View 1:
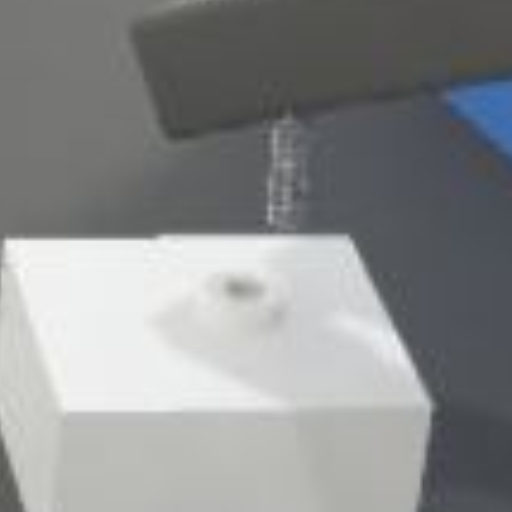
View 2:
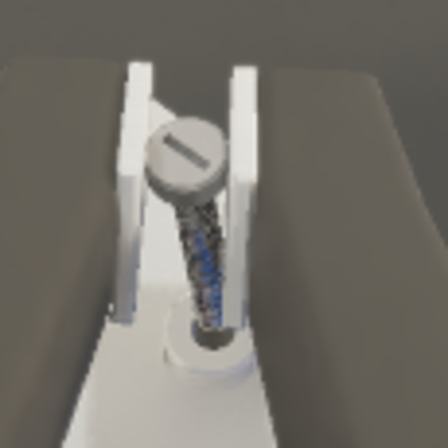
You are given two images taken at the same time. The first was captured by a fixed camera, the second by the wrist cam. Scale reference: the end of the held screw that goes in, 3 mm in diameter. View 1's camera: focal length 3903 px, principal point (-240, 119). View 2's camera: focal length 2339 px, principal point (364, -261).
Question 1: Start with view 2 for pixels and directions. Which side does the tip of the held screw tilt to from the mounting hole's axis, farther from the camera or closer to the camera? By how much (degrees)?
0°
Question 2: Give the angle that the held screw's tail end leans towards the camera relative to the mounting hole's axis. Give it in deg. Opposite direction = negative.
0
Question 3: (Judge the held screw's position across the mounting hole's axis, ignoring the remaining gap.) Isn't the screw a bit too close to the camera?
Yes
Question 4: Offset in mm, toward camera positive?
3 mm
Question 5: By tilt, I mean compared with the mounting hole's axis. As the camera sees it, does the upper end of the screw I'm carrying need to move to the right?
Yes
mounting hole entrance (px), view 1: (243, 289)
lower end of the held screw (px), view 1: (285, 218)
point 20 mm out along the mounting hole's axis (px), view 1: (269, 82)
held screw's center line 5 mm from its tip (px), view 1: (289, 169)
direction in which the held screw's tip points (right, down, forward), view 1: [0.02, 0.85, 0.53]
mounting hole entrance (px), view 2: (213, 329)
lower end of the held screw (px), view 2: (215, 314)
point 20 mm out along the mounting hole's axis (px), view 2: (216, 186)
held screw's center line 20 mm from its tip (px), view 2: (187, 163)
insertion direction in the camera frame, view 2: [-0.06, 0.68, 0.73]
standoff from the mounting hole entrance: 8 mm
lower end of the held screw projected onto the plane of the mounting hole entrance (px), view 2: (214, 369)
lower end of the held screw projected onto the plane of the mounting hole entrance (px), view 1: (274, 303)
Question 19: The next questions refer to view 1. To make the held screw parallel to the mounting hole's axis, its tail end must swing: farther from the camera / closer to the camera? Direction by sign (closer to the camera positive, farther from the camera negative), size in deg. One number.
-5
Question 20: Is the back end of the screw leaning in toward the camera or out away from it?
toward
